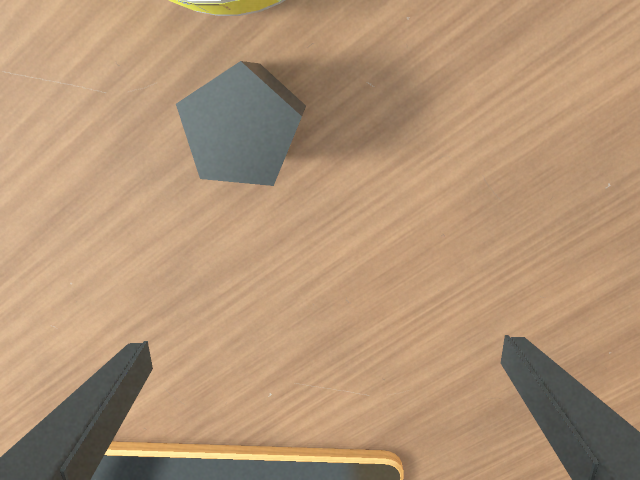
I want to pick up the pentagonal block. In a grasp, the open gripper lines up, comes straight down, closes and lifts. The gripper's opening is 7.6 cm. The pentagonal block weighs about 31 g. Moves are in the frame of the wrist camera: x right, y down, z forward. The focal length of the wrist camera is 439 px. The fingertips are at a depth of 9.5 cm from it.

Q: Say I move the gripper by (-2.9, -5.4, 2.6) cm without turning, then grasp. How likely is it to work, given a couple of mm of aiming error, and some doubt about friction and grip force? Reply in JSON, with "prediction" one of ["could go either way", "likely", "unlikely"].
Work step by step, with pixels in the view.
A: Open fingertips: (82, 133) and (358, 128)
Their height above the table: 4.7 cm
Way in: clear.
Between the pads: nothing. They close 0.6 cm short of it.
Answer: {"prediction": "unlikely"}

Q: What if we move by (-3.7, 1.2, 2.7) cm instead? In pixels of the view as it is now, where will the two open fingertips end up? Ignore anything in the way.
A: (53, 371) and (327, 367)

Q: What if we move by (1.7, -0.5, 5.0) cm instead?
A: (259, 301) and (489, 297)

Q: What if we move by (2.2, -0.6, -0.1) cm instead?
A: (253, 329) and (608, 323)
